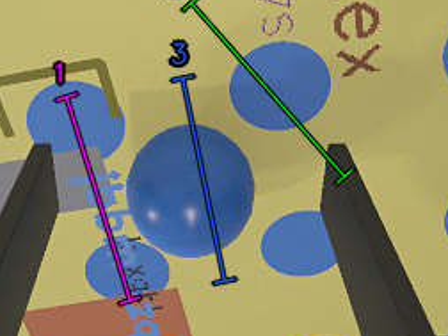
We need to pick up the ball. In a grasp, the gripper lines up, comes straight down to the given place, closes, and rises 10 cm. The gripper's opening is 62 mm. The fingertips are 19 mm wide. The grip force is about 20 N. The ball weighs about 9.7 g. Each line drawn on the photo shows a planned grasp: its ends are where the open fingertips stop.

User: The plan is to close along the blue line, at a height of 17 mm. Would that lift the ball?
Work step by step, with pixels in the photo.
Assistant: Open fingertips: (182, 78) and (224, 281)
Way in: clear.
The fingers overlap it by 15 mm from their tips.
Width at the pads: 30 mm
Once gripped, the pads press on it about 10° from head-on.
Weight: about 9.7 g
Center of mass: (190, 189), 4 mm horizontally from the middle of where it's gripped
The pads can hold that.
Answer: Yes.
